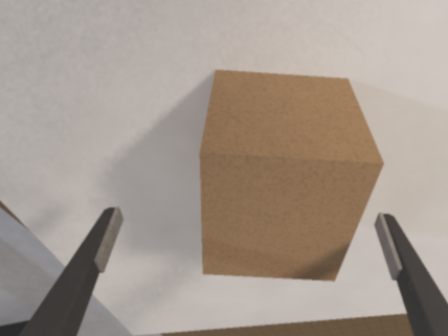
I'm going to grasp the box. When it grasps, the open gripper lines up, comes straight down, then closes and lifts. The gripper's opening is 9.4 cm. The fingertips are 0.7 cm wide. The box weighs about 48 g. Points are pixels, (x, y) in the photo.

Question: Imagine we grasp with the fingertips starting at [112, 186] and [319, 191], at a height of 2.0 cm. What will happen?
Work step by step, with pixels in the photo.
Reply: Way in: a finger hits the box at [333, 256].
Answer: A finger hits the box on the way in.
